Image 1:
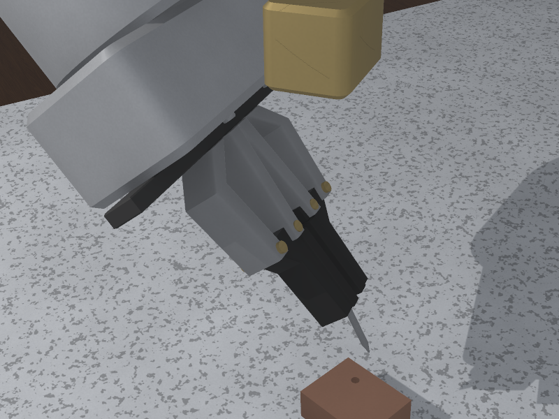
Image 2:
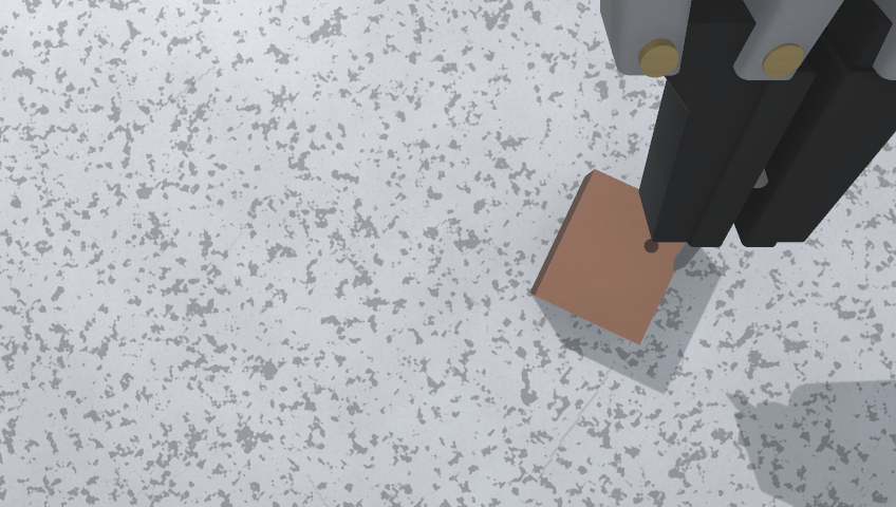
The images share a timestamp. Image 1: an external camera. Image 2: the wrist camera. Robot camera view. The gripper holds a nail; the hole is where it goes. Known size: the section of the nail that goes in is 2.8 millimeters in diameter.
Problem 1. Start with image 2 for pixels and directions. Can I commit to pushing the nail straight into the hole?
Not yet. Swing the nail's rear end 26° toward the bottom of the picture and 3° toward the viewer, pivoting on its tip. Shift the nail 6 mm toward the top of the picture. Then slide it straight in.
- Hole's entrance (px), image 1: (355, 380)
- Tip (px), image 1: (369, 352)
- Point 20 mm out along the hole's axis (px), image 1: (355, 343)
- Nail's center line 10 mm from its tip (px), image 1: (359, 332)
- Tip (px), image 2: (673, 270)
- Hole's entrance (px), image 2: (651, 245)
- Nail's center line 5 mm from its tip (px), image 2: (681, 260)
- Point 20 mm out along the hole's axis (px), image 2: (678, 244)
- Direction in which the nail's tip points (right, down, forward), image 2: [0.00, 0.45, 0.89]
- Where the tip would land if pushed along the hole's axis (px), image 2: (651, 268)
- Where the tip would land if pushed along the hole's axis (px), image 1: (368, 383)
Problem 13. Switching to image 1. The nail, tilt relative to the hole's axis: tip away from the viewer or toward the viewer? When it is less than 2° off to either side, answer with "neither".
Toward
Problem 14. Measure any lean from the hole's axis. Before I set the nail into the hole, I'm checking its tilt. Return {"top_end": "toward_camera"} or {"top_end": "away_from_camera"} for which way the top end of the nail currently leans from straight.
{"top_end": "away_from_camera"}
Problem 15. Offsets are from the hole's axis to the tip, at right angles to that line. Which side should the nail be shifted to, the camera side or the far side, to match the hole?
The far side, 2 mm.
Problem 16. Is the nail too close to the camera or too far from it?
Too close
